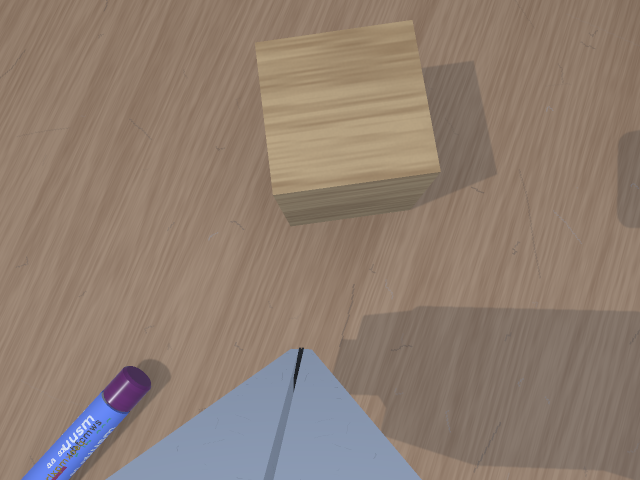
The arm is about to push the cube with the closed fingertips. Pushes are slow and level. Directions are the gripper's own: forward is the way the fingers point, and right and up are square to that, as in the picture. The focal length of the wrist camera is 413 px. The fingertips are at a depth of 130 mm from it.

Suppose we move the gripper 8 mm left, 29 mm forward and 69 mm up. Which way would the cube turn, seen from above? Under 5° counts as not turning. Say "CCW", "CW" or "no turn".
CW
